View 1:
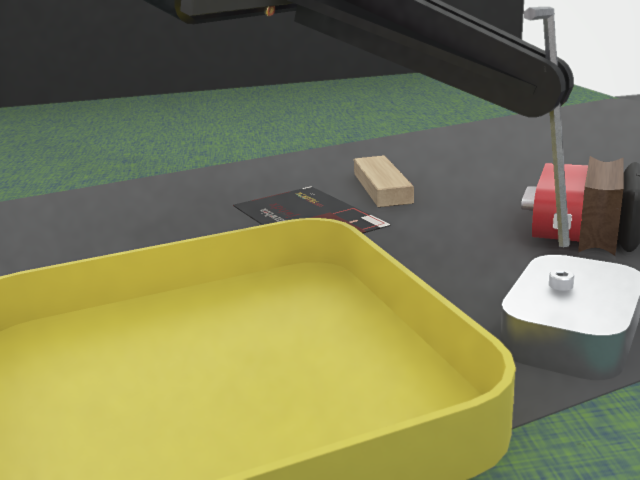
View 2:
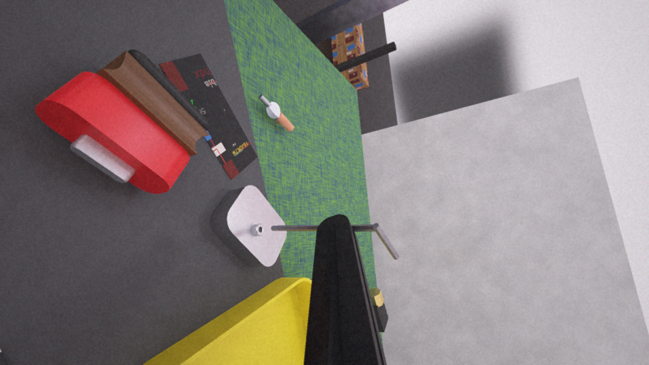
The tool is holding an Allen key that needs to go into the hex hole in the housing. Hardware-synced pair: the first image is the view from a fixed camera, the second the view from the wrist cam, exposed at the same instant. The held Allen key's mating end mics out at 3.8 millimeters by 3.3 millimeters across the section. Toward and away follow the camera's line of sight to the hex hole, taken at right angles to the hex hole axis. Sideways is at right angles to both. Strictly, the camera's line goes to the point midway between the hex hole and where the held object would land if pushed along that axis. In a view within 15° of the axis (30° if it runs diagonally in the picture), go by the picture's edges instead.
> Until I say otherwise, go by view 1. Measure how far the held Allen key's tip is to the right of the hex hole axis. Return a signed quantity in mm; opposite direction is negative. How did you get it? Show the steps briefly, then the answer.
Tip at (564, 245), hex hole at (561, 273)
Gap along the axis ≈ 10.9 mm
Pushed straight in, it lands at (561, 273)
Its miss has a component of 0.0 px to the left
Scale that way ≈ 2.96 px/mm
Offset = 0.0 / 2.96 = 0.0 mm
Answer: 0.0
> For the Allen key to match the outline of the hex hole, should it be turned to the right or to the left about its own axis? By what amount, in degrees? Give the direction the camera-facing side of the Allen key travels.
Hard to tell from this view: somewhere between 18 degrees left and 23 degrees right. I'd look again from closer, or from another side.
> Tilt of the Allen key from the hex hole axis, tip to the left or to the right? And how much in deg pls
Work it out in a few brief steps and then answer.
Tip at (564, 245)
50 mm back along its center line: (554, 103)
If it were straight, that would be at (576, 104)
The difference has a component of 22.5 px to the left
At about 3.23 px/mm, that's 22.5 / 3.23 = 7.0 mm
Its back end leans asin(7.0 / 50) = 8° that way, so its tip points to the right
Answer: Right, 8 degrees
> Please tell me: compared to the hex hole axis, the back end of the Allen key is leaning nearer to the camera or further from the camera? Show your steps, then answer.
If it were straight, the Allen key would be seen about 67° from end-on
It's seen about 72° from end-on
Its back end leans 72 - 67 = 5° further from the camera, so its tip points nearer to the camera
Answer: Further
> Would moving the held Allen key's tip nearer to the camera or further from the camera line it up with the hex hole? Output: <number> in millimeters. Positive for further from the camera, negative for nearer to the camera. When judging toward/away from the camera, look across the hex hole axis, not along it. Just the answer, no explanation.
-0.2
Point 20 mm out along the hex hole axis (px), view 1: (566, 222)
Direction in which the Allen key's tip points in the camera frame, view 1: [0.16, 0.95, 0.26]
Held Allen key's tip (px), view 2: (272, 228)
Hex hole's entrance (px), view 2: (260, 229)
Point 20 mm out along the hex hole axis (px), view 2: (283, 227)
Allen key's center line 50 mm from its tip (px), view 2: (331, 228)
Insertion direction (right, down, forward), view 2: [-0.86, 0.16, 0.48]
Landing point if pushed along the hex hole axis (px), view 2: (260, 229)
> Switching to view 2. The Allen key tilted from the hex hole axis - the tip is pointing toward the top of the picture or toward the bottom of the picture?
Up
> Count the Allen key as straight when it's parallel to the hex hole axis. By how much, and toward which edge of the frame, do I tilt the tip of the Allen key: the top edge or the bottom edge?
4° toward the bottom edge
